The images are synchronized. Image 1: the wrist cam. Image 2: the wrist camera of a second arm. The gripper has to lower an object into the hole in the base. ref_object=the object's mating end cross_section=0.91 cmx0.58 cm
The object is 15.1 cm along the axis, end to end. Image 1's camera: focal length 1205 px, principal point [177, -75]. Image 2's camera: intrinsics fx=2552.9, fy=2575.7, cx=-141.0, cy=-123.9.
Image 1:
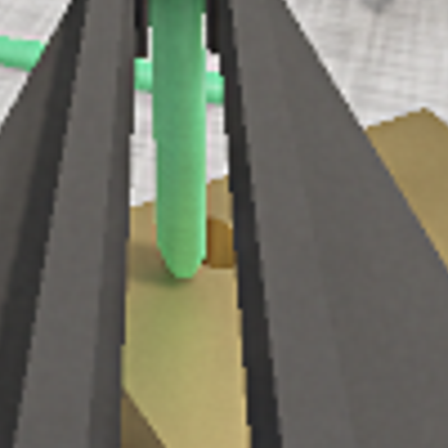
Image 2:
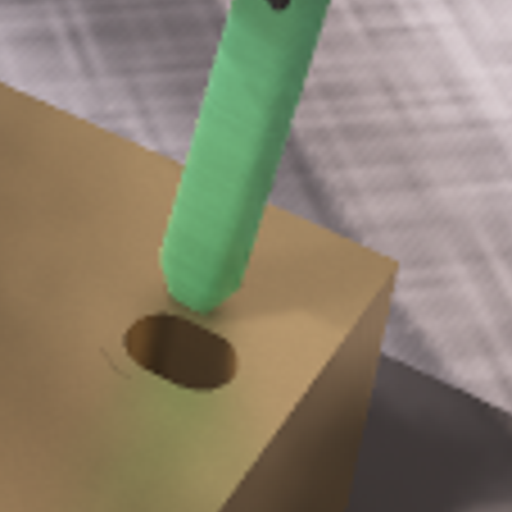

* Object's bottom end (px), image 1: [181, 266]
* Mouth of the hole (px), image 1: [213, 242]
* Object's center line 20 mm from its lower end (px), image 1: [179, 153]
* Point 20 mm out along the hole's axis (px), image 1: [224, 137]
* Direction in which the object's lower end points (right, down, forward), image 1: [0.01, 0.92, 0.39]
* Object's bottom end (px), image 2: [192, 295]
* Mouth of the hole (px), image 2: [181, 351]
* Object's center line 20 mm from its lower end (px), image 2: [234, 155]
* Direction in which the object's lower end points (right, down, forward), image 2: [-0.14, 0.80, 0.59]
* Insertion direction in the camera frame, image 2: [-0.04, 0.82, 0.57]
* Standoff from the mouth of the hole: 0.4 mm
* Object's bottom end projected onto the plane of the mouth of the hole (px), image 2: [191, 298]
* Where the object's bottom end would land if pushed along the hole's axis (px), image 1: [181, 269]
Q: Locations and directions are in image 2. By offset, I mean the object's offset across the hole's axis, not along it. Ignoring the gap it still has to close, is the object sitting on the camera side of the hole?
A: No
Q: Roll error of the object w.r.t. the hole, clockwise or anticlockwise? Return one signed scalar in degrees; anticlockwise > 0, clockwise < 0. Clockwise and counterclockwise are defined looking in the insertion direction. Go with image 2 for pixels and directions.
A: -1.0
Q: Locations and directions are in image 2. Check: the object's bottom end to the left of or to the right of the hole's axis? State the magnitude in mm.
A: 0.2 mm right
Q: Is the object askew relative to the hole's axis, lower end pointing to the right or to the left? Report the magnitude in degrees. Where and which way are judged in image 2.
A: 5.8 deg left
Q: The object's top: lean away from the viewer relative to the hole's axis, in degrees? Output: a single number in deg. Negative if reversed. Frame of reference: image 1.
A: 3.3
